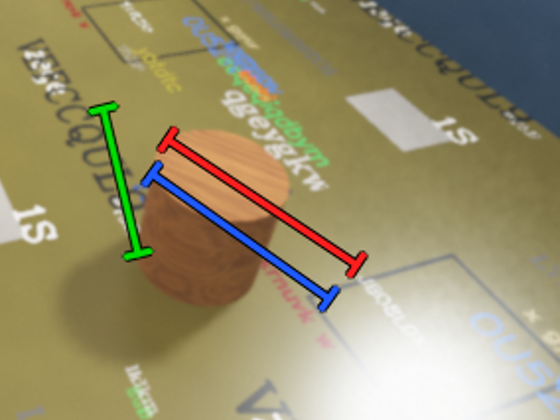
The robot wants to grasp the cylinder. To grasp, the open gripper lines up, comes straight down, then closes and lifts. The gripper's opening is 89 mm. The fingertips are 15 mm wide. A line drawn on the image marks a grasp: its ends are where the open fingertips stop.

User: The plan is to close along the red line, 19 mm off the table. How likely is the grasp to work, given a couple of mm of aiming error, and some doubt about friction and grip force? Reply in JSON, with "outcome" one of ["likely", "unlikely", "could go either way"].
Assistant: {"outcome": "unlikely"}
